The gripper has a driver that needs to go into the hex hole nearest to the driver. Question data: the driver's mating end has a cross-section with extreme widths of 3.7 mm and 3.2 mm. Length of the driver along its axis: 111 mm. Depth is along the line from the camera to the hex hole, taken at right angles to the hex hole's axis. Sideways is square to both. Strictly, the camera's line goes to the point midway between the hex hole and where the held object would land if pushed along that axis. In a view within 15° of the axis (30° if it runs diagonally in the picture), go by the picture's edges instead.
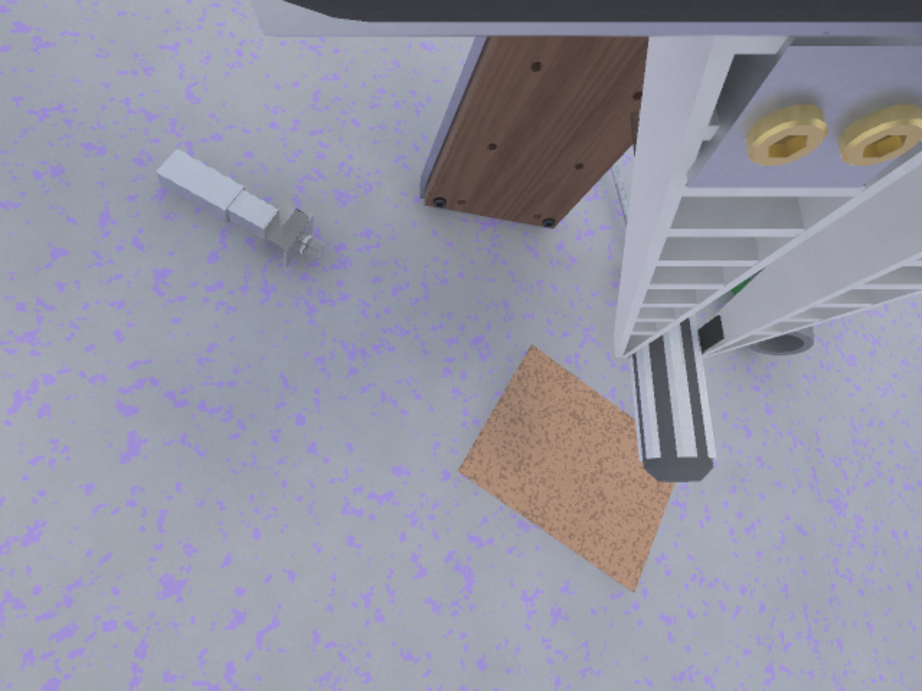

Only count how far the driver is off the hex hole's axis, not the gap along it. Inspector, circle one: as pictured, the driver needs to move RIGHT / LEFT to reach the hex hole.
Right
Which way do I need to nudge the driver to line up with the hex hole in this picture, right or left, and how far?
Right, 1.5 mm
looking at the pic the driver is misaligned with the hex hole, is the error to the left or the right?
to the left
